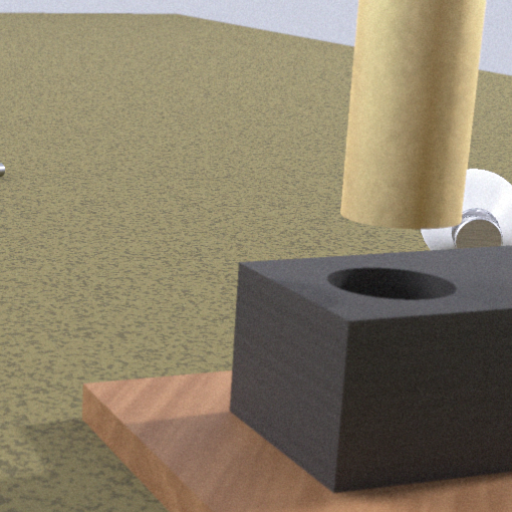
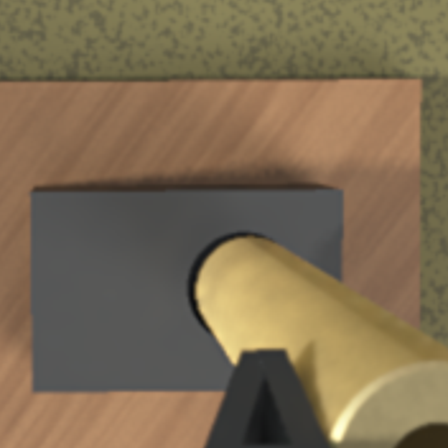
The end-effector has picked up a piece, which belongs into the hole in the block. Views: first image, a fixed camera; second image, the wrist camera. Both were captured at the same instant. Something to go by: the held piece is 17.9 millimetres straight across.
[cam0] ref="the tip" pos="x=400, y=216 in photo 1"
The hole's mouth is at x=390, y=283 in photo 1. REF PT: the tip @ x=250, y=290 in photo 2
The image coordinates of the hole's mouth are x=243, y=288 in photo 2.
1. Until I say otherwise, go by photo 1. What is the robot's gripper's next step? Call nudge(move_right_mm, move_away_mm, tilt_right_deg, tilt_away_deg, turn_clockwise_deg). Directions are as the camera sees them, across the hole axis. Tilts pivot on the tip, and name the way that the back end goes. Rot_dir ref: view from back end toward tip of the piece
nudge(-0.4, 0.7, 0, 0, 0)
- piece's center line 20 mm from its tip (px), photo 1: x=413, y=85
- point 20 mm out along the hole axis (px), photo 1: x=403, y=156
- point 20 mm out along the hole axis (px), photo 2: x=257, y=302
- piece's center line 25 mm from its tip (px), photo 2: x=270, y=310
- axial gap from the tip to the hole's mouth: 10.8 mm
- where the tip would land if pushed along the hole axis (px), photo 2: x=243, y=283
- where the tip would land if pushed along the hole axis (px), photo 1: x=393, y=284
